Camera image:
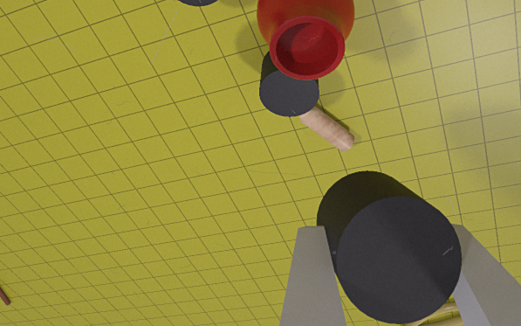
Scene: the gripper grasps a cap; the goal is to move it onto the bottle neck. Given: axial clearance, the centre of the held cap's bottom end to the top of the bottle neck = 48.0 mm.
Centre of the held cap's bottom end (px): [367, 221]
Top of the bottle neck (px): [306, 50]
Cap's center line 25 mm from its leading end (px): [397, 257]
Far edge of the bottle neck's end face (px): [311, 79]
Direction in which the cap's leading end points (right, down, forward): [-0.04, 0.01, 1.00]
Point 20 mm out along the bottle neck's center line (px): [308, 81]
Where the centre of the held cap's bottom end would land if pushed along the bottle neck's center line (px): [350, 121]
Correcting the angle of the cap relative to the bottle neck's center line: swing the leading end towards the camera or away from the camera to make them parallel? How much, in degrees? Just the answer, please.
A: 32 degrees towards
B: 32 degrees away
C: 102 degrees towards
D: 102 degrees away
A
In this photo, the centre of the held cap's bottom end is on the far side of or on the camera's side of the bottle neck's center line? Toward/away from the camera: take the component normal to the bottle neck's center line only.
Far side
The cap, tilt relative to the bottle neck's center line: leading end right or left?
Left
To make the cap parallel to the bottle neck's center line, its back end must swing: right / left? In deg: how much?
Left, 13 degrees
